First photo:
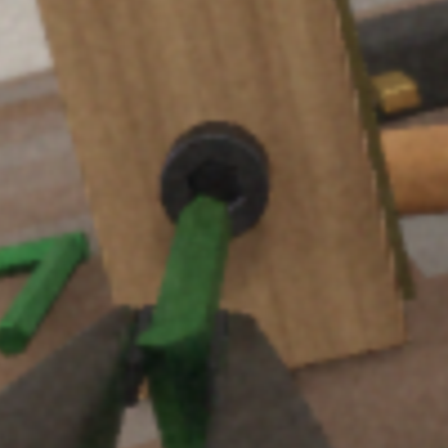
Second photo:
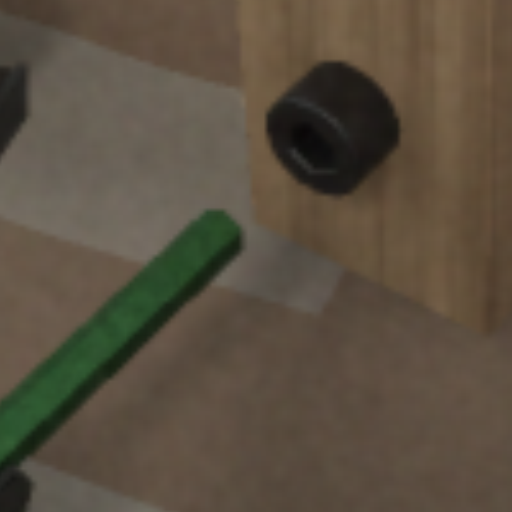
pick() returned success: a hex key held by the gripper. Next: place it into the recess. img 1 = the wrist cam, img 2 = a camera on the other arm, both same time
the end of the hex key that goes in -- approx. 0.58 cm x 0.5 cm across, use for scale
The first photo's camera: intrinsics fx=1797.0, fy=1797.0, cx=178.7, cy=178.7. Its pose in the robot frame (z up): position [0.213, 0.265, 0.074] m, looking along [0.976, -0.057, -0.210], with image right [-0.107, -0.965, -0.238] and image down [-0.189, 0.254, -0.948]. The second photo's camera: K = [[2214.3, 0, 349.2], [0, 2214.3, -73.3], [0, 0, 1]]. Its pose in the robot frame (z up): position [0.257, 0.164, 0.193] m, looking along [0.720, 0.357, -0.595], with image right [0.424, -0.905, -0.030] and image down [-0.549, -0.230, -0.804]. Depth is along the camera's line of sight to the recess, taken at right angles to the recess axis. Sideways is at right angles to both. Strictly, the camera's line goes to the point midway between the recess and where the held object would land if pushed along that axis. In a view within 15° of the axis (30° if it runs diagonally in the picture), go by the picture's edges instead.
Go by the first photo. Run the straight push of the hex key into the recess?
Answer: Yes. It's lined up and straight, so push it straight in.
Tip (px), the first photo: [206, 219]
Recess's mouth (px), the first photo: [214, 189]
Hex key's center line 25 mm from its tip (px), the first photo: [192, 286]
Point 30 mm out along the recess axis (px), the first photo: [199, 259]
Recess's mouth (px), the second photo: [310, 149]
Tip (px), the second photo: [226, 227]
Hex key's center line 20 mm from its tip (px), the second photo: [102, 345]
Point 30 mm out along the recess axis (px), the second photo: [135, 316]
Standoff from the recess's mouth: 15.0 mm
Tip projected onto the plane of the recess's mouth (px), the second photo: [310, 147]
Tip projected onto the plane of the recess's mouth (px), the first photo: [213, 186]
